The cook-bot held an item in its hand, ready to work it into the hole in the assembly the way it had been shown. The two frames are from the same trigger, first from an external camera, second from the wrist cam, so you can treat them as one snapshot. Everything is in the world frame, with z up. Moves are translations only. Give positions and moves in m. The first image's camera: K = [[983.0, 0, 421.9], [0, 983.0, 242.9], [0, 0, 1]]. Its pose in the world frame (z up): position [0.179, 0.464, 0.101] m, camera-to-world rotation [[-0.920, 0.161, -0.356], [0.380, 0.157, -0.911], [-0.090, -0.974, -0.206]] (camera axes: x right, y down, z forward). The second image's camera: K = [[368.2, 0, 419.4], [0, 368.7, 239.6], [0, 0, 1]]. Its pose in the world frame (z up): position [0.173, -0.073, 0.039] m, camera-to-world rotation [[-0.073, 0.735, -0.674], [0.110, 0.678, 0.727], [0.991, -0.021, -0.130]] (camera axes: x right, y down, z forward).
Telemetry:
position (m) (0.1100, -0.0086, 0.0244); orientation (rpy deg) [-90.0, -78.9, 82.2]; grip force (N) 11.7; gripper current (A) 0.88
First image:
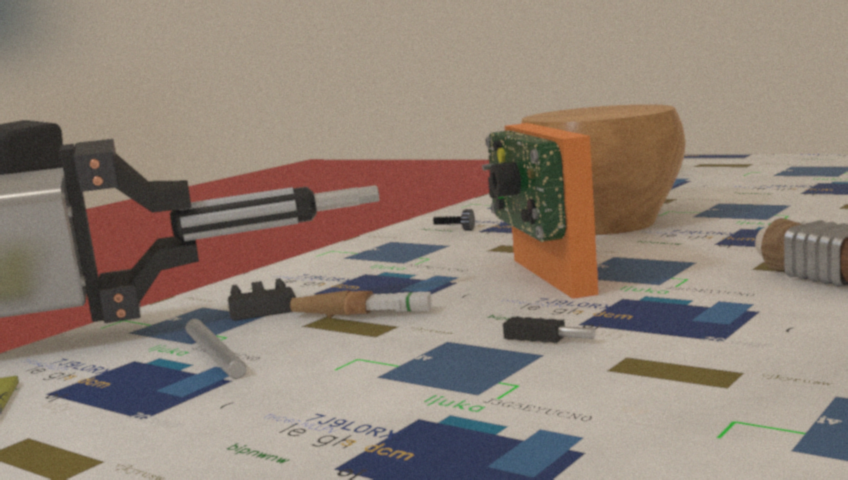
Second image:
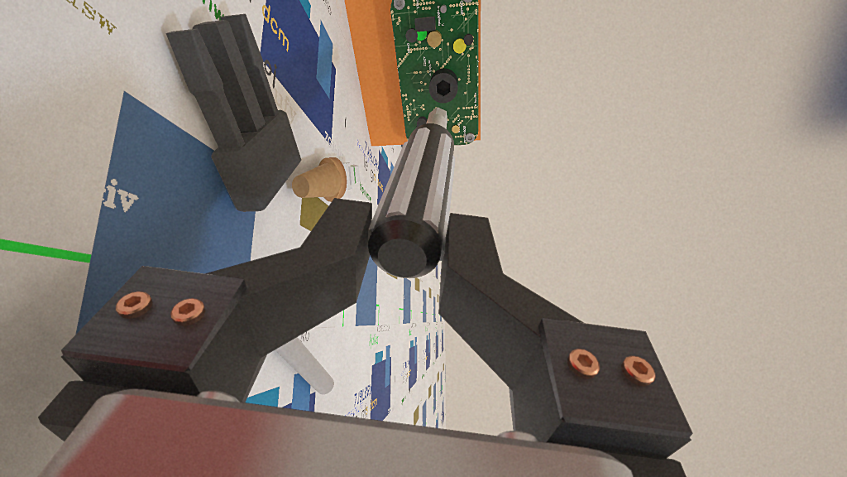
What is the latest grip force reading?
11.7 N

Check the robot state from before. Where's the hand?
(0.1100, -0.0086, 0.0244)

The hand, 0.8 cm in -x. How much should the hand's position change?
(-0.0080, 0.0000, 0.0000)
